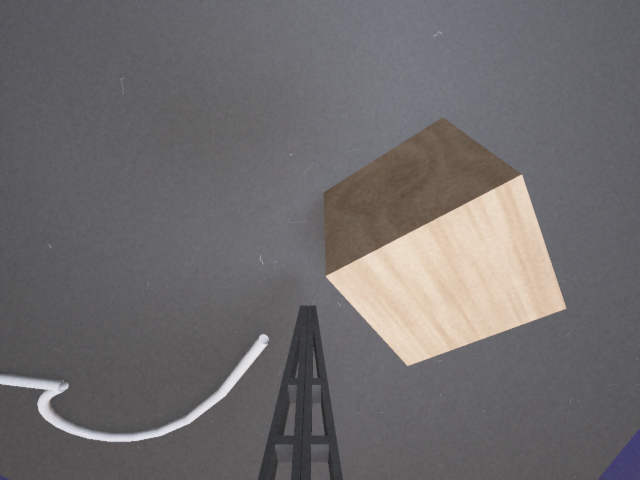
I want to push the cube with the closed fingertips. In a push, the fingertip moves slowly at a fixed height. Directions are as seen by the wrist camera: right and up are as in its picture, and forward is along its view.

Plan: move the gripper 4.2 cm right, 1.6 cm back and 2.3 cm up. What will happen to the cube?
It slides along with almost no turn.

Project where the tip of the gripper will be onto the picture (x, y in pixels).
[431, 258]

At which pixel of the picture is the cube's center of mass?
[425, 240]

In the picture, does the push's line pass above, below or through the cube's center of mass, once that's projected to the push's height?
Through it

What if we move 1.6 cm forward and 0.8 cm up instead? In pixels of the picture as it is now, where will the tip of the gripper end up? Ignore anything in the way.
[309, 288]
